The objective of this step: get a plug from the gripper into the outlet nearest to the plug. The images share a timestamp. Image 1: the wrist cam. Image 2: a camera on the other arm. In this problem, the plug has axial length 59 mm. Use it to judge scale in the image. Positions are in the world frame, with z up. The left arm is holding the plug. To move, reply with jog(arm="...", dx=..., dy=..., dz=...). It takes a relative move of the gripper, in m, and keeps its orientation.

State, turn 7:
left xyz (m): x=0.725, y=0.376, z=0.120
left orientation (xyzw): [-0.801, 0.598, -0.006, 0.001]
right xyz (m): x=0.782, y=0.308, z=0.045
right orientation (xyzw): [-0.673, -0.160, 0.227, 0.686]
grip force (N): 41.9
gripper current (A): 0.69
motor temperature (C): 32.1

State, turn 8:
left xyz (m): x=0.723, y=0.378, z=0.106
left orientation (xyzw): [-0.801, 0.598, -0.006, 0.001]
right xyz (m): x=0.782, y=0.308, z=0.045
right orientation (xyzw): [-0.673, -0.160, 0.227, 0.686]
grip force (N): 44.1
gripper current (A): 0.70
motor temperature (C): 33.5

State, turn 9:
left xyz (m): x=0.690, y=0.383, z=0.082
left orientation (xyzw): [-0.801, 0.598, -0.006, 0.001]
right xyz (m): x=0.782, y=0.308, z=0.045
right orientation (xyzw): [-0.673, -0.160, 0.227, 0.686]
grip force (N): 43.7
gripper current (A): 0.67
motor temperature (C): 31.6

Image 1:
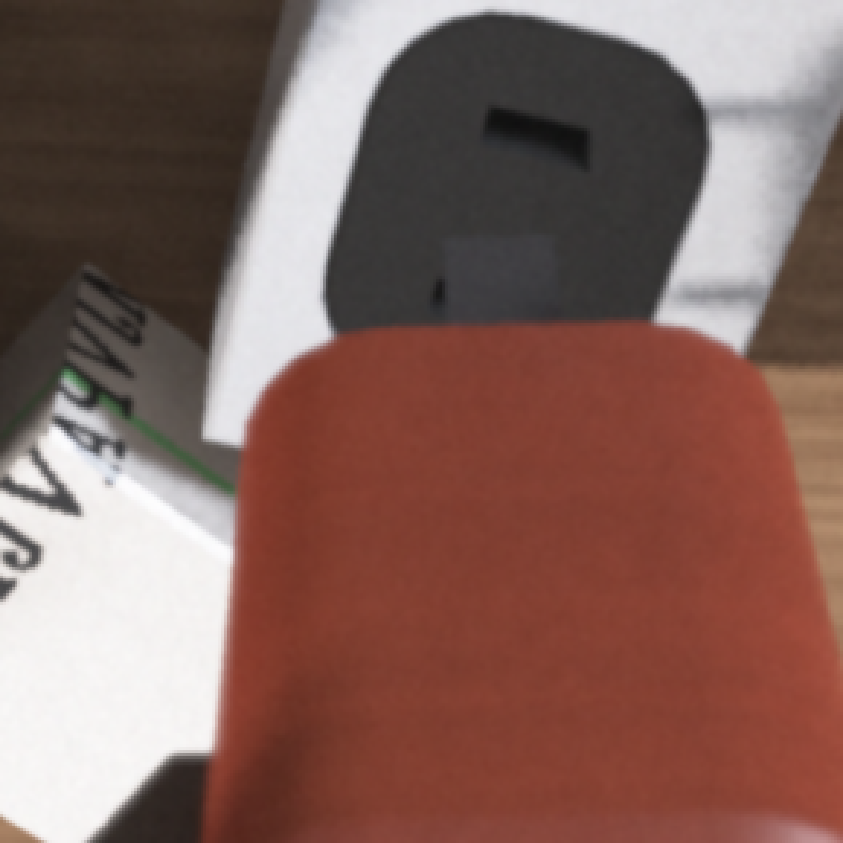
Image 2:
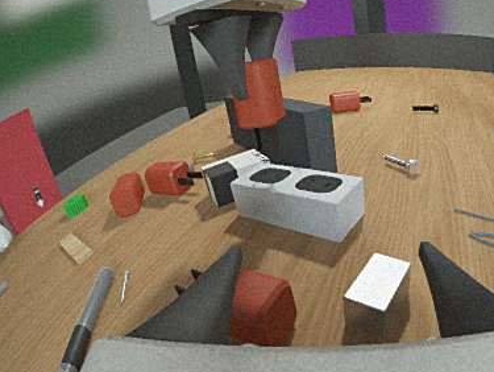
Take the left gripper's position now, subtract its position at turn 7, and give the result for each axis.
x=-0.035, y=0.007, z=-0.038
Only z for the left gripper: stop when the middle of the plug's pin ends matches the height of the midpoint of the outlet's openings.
jog(arm="left", dx=0.000, dy=0.000, dz=-0.018)
